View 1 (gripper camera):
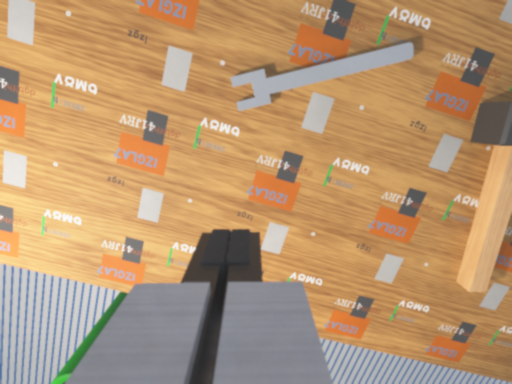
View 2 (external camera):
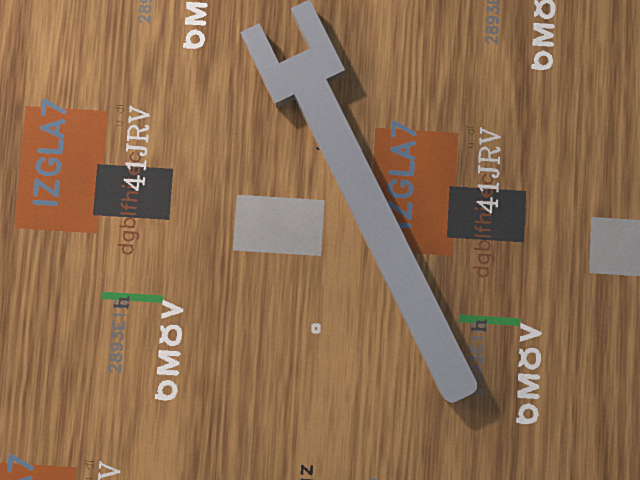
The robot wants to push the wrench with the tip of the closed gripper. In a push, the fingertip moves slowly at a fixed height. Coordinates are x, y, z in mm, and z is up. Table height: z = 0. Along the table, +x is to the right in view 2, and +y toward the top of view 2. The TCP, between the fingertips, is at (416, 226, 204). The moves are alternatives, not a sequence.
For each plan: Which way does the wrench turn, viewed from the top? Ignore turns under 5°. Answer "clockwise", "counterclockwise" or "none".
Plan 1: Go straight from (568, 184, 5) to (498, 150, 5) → clockwise
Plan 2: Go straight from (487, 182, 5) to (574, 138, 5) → counterclockwise
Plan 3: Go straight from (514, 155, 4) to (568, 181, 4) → counterclockwise
